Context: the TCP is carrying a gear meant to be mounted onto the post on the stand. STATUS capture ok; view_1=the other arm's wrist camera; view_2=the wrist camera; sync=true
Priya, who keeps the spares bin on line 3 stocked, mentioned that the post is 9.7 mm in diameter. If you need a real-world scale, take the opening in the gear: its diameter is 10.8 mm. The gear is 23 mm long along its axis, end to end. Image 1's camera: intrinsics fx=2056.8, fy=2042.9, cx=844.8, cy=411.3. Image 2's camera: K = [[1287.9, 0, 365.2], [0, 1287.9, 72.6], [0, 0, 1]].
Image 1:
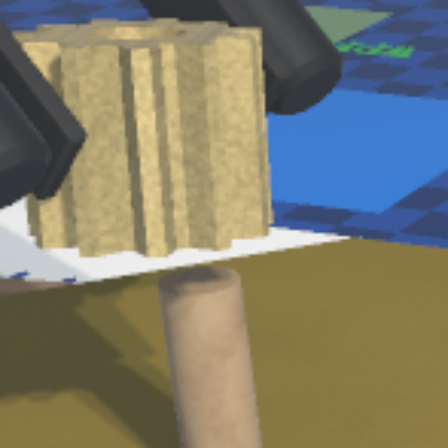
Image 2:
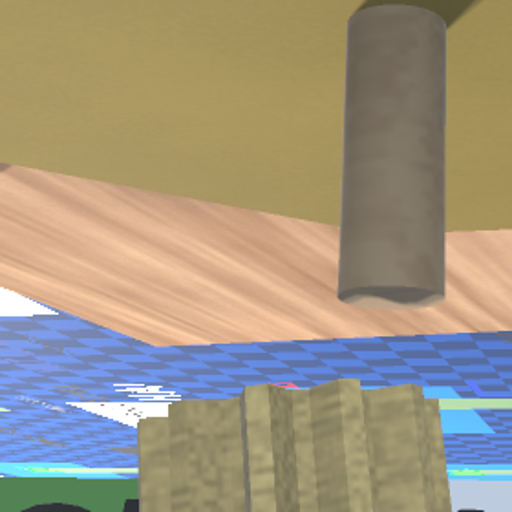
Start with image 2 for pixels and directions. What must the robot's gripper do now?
Swing the gear's tail end 7 deg to the left and 3 deg away from the viewer, pivoting on its leading end. Shift the gear 0.89 cm to the right and 0.39 cm toward the viewer. Then guide it straight on.
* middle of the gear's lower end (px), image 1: [153, 231]
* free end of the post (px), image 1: [198, 280]
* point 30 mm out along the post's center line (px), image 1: [165, 41]
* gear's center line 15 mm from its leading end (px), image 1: [142, 103]
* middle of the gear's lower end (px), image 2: [289, 414]
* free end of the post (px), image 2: [391, 298]
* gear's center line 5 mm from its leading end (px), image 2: [293, 471]
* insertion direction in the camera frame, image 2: [0.03, -0.92, 0.38]
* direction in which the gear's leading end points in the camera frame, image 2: [-0.10, -0.90, 0.43]
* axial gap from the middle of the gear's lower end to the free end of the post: 1.00 cm
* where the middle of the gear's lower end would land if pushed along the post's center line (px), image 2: [294, 304]
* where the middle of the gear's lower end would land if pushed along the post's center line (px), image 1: [165, 310]
